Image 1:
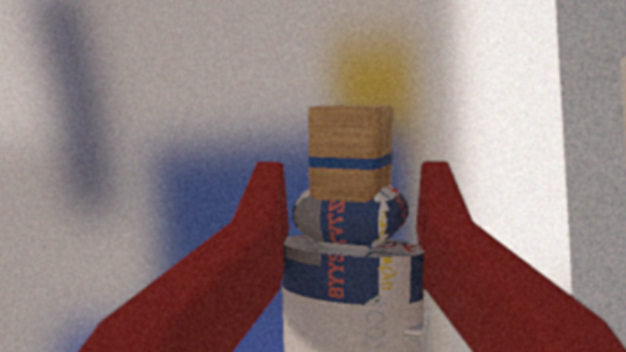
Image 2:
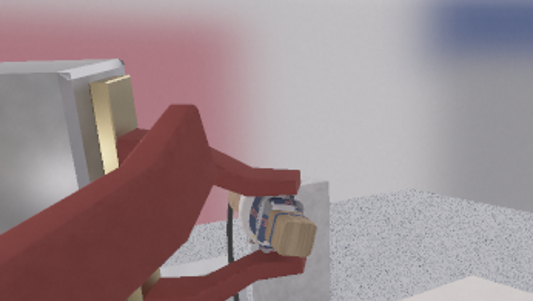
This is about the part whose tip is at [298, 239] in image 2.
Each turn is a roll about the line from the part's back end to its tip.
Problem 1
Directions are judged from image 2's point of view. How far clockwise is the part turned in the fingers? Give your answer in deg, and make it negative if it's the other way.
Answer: 18
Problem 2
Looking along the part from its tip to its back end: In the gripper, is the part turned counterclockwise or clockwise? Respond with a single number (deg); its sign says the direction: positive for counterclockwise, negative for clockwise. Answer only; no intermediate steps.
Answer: -18
